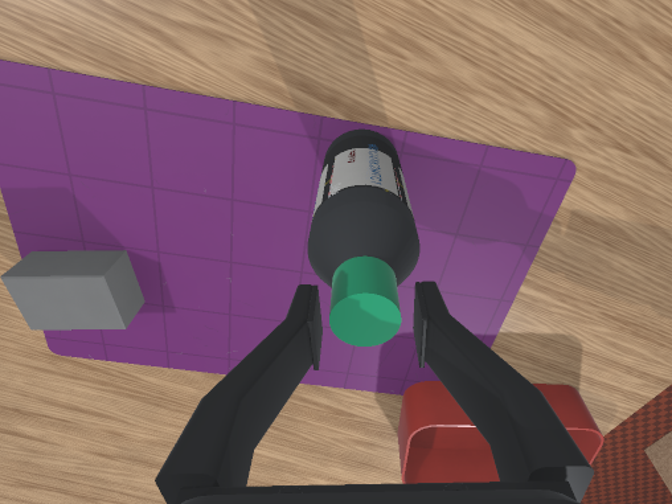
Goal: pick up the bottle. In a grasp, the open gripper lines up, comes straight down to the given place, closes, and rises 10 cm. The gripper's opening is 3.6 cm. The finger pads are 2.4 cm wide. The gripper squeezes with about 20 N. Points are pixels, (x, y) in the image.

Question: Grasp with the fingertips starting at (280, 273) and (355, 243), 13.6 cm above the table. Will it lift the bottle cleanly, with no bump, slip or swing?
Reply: No.
